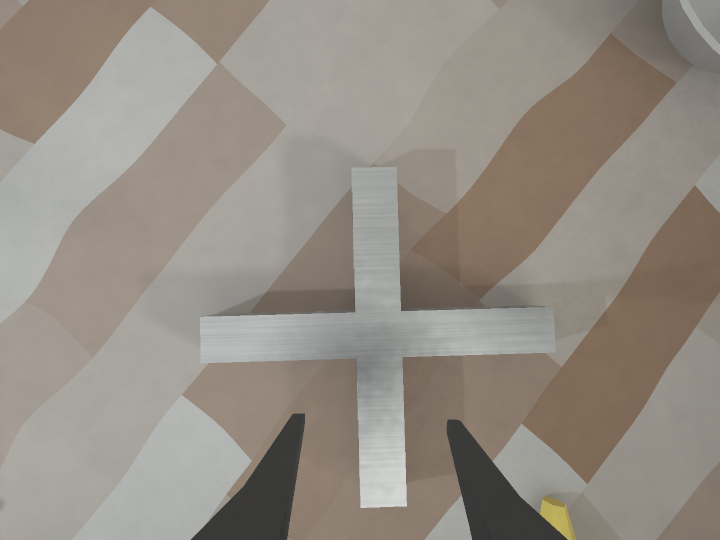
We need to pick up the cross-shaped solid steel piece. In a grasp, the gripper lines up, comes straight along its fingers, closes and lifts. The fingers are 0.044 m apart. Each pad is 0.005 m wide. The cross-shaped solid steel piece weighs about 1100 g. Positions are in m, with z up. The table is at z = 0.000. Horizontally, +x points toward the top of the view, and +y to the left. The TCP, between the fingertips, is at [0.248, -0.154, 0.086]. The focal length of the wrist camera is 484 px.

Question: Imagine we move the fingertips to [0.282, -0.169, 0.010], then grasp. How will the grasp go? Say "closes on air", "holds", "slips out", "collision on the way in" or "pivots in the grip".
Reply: collision on the way in

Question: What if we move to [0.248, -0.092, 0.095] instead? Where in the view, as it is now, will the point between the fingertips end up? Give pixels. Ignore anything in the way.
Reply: [163, 431]

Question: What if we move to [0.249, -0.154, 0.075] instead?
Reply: [374, 410]
